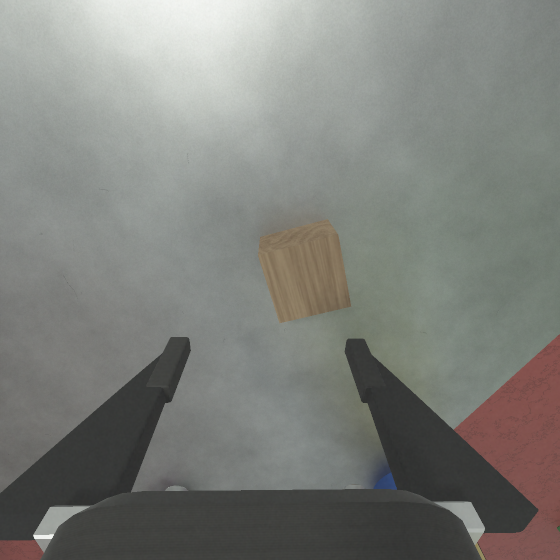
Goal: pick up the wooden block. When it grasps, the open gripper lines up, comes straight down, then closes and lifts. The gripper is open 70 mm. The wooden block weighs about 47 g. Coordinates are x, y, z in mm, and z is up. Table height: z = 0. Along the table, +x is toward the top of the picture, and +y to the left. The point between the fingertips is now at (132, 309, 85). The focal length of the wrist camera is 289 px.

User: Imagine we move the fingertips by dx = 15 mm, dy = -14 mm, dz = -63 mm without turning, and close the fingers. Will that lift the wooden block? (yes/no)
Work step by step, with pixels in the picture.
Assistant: Open fingertips: (236, 260) and (347, 262)
Their height above the table: 22 mm
Way in: clear.
The fingers overlap it by 12 mm from their tips.
Width at the pads: 50 mm
Once gripped, the pads press on it about 15° from head-on.
Weight: about 47 g
Center of mass: (303, 270), 8 mm horizontally from the middle of where it's gripped
The pads can hold that.
Answer: yes

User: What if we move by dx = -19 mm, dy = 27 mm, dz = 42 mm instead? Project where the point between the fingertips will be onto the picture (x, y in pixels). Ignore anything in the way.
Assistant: (189, 467)

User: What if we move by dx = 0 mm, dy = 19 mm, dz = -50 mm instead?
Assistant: (237, 292)
